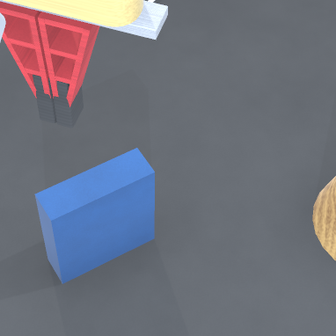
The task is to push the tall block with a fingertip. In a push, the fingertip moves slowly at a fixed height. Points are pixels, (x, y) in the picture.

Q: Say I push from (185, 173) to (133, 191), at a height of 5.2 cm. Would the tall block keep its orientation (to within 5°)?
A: Yes
